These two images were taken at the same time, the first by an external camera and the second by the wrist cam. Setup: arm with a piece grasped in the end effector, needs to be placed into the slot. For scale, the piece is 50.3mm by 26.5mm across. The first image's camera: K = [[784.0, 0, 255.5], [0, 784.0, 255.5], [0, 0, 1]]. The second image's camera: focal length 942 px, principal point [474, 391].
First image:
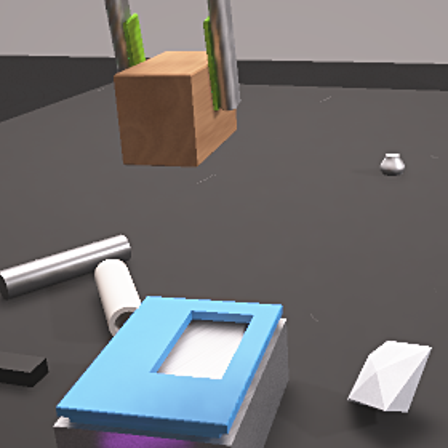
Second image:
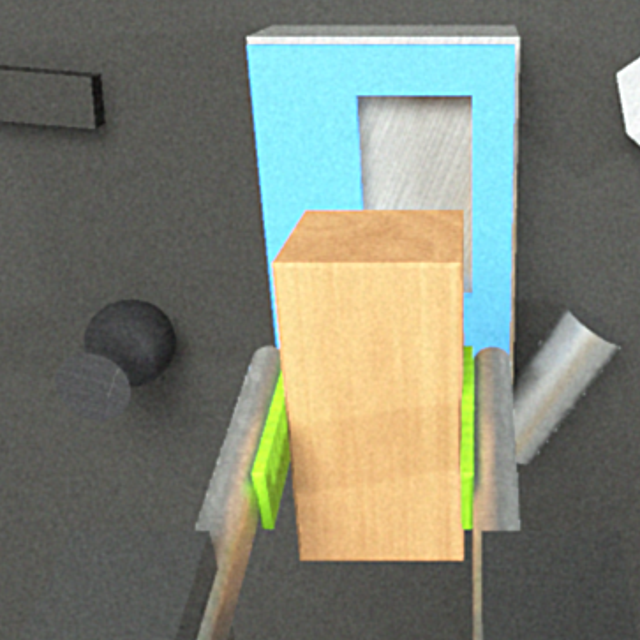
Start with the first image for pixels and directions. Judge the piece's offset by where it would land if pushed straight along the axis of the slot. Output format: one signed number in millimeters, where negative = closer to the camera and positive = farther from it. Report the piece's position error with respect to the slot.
-4.7
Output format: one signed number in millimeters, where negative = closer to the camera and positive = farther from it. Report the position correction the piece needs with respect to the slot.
4.7
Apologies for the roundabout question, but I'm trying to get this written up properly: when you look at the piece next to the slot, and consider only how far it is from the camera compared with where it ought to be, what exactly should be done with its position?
Move it farther from the camera
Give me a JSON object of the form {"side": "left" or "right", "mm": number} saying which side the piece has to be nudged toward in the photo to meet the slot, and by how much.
{"side": "right", "mm": 1.6}
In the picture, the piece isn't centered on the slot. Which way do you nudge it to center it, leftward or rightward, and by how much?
Rightward, 1.6 mm
